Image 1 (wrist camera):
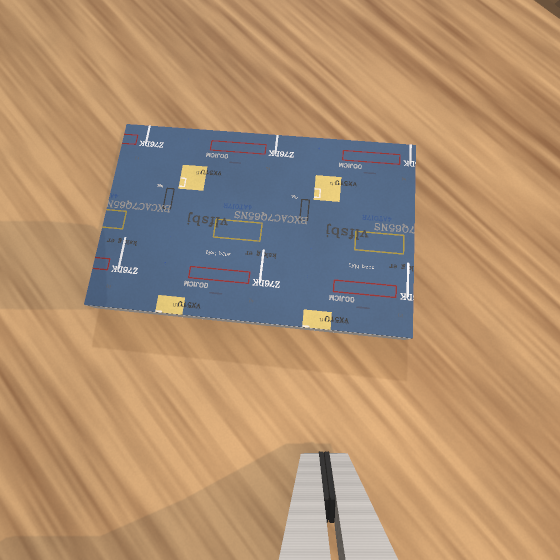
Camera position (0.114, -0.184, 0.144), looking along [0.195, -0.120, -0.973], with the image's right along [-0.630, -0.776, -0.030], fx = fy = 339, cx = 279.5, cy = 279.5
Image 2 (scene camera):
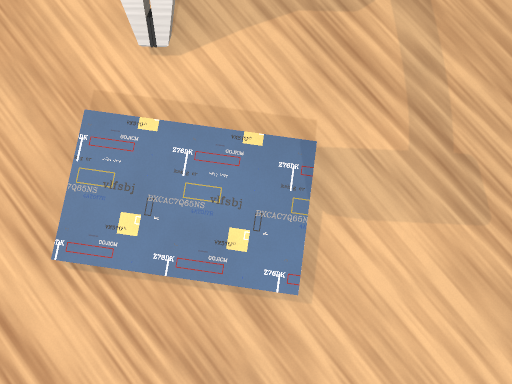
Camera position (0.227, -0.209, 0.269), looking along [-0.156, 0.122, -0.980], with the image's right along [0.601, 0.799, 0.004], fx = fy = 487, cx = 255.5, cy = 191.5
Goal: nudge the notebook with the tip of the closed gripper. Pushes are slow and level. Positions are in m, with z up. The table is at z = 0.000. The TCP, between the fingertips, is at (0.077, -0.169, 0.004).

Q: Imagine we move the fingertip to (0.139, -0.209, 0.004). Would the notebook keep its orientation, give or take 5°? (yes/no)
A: no
